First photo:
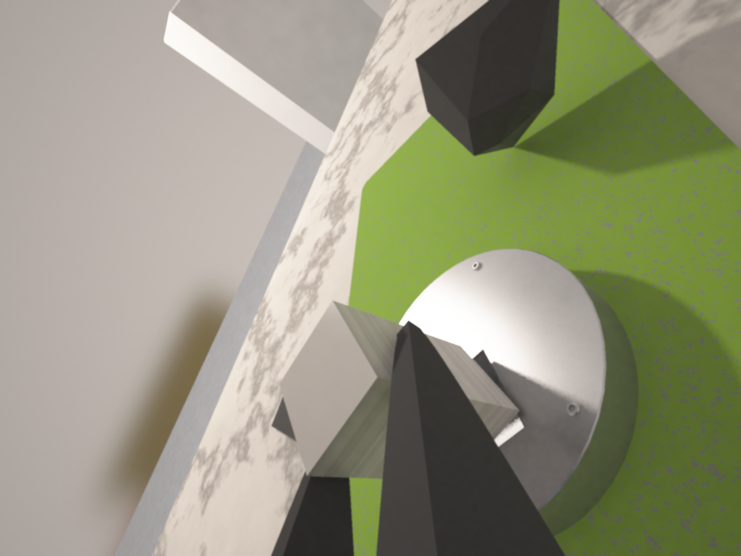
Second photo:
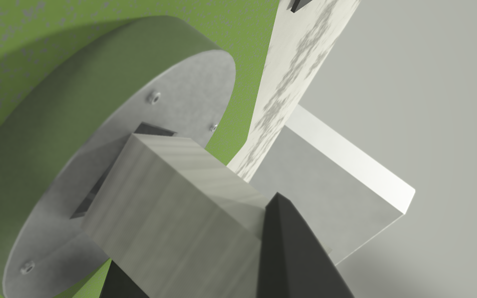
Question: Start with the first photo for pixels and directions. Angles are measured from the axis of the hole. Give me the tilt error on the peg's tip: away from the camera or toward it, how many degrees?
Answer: Away from the camera, 8°

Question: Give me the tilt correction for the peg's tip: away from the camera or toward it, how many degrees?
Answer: Toward the camera, 8°

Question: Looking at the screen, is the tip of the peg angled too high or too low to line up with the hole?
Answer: Too high

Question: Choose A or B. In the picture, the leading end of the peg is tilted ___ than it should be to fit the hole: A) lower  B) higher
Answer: B

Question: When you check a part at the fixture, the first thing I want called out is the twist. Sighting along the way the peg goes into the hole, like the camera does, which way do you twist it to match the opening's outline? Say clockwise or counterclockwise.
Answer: clockwise
